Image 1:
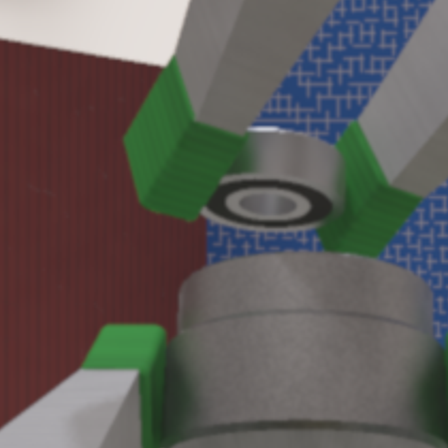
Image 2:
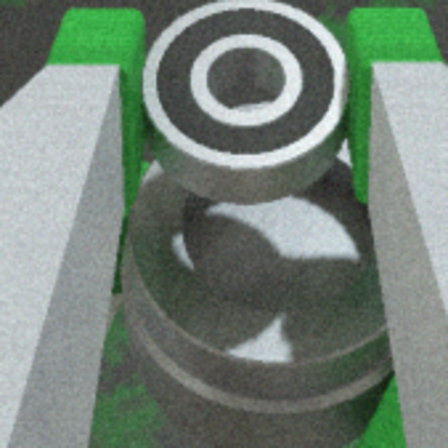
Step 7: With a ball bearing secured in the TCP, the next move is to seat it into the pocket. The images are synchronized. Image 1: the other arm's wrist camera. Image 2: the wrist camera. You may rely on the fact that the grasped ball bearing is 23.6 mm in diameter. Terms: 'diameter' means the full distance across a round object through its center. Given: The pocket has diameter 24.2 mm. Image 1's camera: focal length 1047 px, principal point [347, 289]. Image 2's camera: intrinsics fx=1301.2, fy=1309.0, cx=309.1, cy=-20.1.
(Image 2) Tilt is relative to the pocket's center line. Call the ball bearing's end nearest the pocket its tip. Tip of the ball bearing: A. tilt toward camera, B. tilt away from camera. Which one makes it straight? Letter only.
A

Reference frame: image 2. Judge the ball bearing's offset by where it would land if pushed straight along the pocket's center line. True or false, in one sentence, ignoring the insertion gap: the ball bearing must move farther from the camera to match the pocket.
False, it must not move farther from the camera.

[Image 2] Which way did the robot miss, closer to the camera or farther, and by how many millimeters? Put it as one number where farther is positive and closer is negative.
+5 mm

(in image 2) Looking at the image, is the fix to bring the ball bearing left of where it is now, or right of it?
The fix is to bring it right.

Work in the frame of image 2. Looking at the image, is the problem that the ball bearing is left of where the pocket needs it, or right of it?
It's left of it.
